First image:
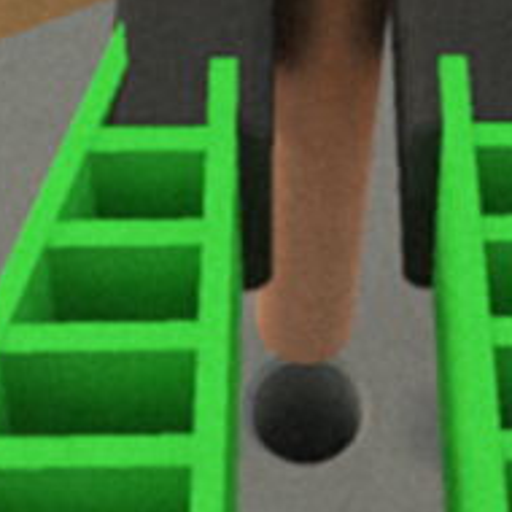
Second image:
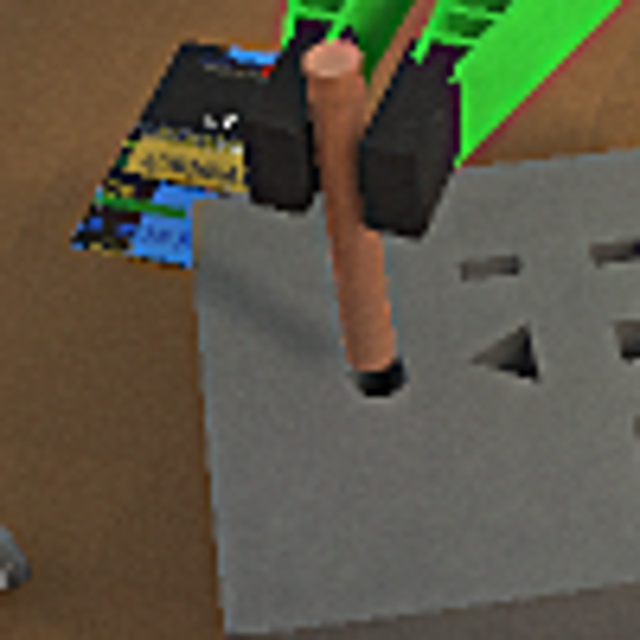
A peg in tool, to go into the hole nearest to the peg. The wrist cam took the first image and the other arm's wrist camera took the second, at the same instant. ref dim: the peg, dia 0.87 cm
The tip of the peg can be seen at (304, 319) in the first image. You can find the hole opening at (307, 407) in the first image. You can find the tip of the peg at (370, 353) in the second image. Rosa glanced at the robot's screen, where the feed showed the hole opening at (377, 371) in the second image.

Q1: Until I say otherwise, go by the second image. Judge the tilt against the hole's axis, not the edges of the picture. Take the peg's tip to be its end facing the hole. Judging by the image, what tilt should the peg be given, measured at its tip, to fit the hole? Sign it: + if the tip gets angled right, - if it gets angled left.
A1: -3°
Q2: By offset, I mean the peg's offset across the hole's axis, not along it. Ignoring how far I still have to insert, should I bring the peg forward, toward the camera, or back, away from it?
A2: I should bring it back.
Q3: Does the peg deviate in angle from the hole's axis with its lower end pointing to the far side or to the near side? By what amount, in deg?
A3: Near side, 1°
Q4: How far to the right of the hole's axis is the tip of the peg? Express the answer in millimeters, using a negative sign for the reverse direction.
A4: -1
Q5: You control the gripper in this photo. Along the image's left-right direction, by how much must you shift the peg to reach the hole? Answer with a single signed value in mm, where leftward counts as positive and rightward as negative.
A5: -1 mm
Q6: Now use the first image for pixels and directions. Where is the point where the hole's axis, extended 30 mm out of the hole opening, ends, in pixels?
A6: (306, 219)
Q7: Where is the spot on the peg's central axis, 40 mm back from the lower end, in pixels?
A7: (328, 37)
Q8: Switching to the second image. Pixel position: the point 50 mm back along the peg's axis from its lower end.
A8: (342, 142)
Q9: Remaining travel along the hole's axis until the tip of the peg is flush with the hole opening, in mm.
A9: 9 mm
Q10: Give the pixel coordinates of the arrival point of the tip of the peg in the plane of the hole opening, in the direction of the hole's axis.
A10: (372, 386)
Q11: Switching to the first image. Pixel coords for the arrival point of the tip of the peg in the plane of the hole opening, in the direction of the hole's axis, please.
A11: (305, 372)
